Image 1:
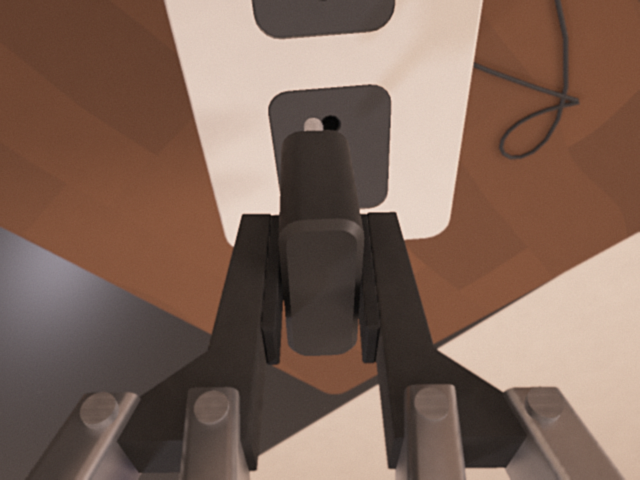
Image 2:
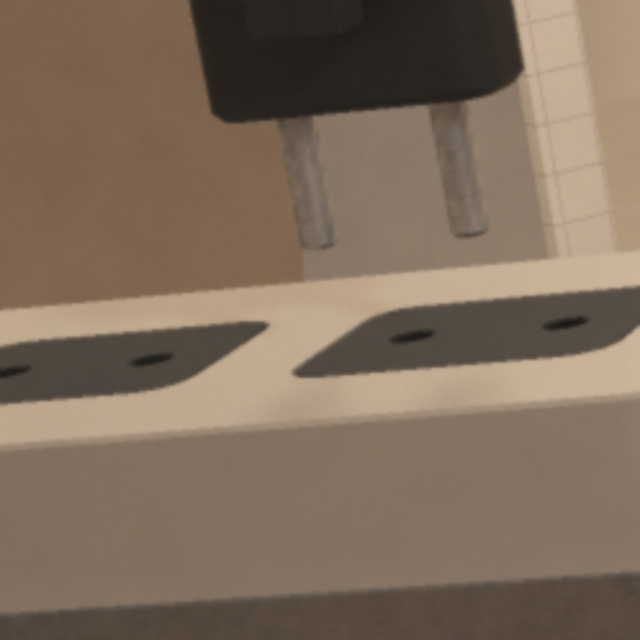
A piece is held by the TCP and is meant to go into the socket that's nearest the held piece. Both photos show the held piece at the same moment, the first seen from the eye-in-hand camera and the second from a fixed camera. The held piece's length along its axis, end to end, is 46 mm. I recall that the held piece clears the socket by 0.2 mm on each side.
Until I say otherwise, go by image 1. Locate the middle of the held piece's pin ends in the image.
(313, 159)

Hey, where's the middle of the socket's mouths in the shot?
(332, 155)

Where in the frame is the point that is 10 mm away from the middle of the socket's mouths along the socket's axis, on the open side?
(334, 176)

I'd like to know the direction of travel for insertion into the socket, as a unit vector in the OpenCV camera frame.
[-0.05, -0.67, 0.74]

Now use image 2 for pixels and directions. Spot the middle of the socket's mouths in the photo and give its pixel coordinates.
(488, 330)

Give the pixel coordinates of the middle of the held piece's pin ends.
(395, 240)

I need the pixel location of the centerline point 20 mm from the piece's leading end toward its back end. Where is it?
(362, 67)

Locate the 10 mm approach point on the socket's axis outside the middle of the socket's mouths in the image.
(473, 245)

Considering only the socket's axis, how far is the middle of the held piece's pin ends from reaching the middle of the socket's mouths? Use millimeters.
12.5 mm

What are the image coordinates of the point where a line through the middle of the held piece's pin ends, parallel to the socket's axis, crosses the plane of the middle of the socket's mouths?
(414, 346)

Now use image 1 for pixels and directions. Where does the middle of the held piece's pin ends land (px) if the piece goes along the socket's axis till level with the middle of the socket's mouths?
(312, 134)

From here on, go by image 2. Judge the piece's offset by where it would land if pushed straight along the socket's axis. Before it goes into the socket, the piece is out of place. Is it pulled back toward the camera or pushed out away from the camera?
Pulled back

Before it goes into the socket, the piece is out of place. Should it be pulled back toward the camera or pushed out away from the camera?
Pushed out

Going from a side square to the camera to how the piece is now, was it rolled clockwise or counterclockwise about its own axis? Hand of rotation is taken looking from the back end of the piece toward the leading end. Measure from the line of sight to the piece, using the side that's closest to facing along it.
Clockwise

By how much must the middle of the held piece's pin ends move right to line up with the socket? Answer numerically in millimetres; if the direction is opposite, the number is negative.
+8.6

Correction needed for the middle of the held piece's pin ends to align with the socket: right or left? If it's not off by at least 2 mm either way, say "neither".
Right

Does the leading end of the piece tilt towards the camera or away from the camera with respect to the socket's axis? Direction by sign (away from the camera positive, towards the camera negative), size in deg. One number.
0

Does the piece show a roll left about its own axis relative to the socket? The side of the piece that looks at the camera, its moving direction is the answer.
Yes

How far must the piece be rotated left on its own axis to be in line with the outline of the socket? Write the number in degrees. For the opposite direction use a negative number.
-3

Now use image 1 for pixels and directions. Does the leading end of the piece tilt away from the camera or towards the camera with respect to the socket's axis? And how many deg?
0°

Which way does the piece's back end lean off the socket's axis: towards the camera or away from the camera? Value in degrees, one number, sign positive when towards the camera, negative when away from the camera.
0
